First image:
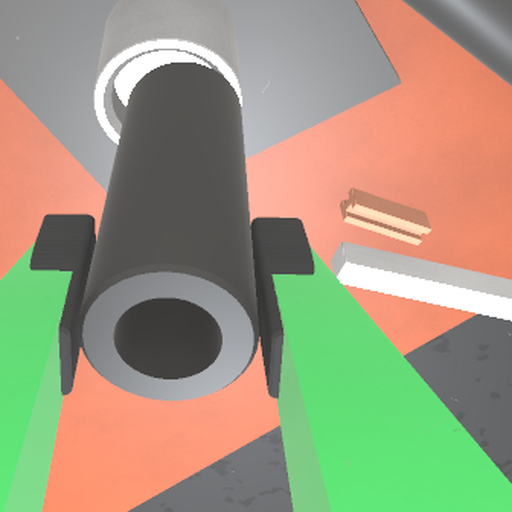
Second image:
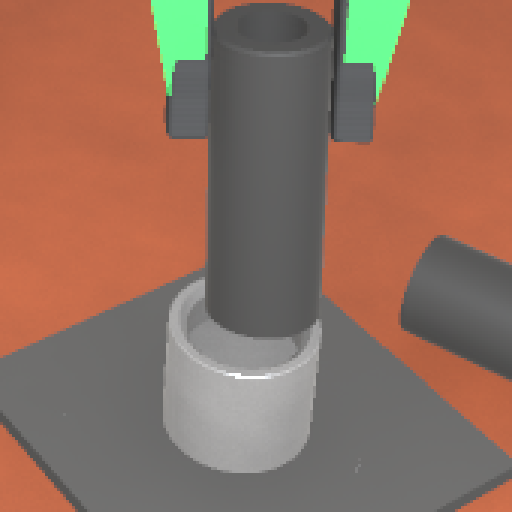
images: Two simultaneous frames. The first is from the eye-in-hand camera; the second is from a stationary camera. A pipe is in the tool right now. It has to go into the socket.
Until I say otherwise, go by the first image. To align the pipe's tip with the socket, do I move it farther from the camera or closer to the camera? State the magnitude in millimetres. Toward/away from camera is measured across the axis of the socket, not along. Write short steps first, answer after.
The first image: tip at (183, 114), socket at (168, 103)
The second image: tip at (262, 305), socket at (244, 322)
Let g be the gap along the axis, d the offset away from the first image's camera, and s the offset to the right in the first image
s ≈ 4.1 mm
In the first image it looks 2.5 mm out along the axis: 0.57 g + 0.82 d - 0.02 s = 2.5
In the second image it looks 4.8 mm out along the axis: 0.74 g - 0.67 d + 0.1 s = 4.8
Solving: g = 5.4 mm, d = -0.6 mm
Final answer: farther, 0.6 mm
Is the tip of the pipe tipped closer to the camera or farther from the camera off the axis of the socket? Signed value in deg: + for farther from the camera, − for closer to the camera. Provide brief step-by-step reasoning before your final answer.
If it were straight, the pipe would be seen about 36° from end-on
It's seen about 27° from end-on
Its rear end leans 36 - 27 = 9° closer to the camera, so its tip points farther from the camera
Final answer: +9
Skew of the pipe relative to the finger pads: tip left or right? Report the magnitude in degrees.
right, 2°
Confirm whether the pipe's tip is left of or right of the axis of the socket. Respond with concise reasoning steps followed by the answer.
Tip at (183, 114), socket at (168, 103)
Gap along the axis ≈ 5.4 mm
Pushed straight in, it lands at (183, 102)
Its miss has a component of 15.8 px right
Scale that way ≈ 3.87 px/mm
Offset = 15.8 / 3.87 = 4.1 mm
Final answer: right
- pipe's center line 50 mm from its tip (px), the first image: (175, 233)
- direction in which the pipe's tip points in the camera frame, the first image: [0.04, -0.46, 0.89]
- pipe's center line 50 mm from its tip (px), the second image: (268, 131)
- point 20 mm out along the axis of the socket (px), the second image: (250, 262)
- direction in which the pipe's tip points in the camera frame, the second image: [0.03, 0.92, 0.38]
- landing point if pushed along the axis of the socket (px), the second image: (260, 321)
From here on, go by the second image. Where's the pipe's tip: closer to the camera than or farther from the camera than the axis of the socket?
farther
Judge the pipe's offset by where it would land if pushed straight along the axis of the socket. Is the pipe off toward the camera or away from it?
away
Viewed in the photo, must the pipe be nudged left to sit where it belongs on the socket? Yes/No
Yes
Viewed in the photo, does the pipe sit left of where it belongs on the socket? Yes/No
No
